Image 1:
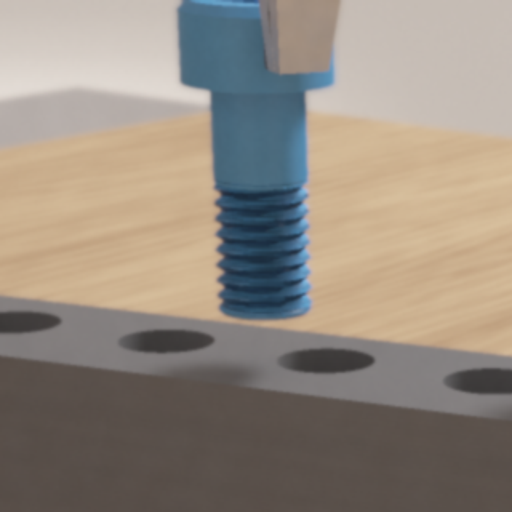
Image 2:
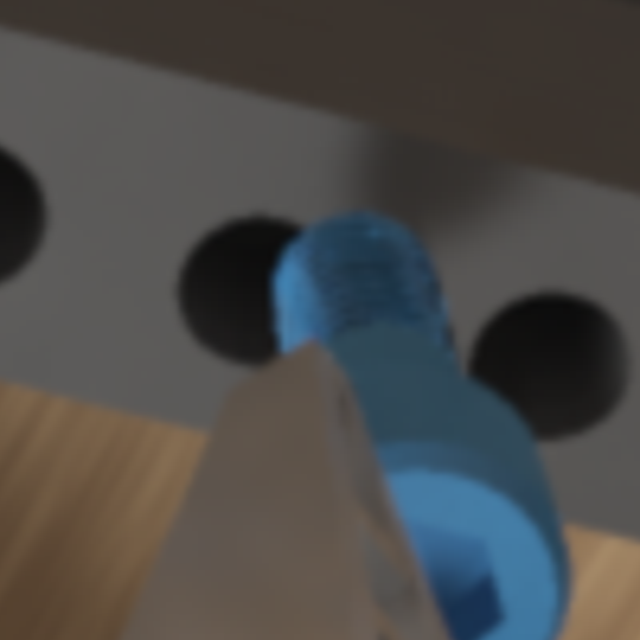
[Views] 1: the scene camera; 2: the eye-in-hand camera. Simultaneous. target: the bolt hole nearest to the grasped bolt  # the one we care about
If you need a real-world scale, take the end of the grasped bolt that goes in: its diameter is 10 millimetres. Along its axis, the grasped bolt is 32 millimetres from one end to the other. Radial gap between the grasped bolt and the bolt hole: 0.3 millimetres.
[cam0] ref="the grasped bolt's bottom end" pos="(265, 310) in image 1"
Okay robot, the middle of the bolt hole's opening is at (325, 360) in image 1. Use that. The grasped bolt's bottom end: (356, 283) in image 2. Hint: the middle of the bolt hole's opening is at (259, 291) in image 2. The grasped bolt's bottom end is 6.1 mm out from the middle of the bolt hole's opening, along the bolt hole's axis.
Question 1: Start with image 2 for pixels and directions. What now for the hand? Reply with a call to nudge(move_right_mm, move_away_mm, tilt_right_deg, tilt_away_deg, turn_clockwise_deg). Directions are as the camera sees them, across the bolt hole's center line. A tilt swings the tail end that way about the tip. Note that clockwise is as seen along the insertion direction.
nudge(-6.0, 2.9, 0, 0, 0)
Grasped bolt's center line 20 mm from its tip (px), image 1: (258, 117)
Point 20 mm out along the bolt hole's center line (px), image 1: (321, 172)
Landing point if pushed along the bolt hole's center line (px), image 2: (347, 237)
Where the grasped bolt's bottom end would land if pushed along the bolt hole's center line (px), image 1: (266, 367)
